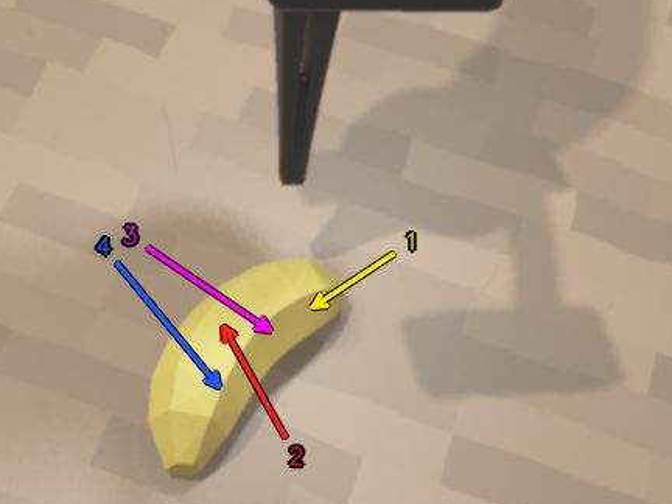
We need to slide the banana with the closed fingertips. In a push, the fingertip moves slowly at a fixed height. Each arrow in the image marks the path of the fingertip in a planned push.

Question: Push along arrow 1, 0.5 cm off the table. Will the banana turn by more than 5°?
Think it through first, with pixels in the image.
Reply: The push goes from [393, 254] to [313, 307].
In the image, it goes mostly left.
The center of mass is at [238, 345]. Projected to the push's height, it's at [235, 356].
The push's line passes through the center of mass.
Pushing left, through the center of mass, slides it with almost no turn.
Answer: No.
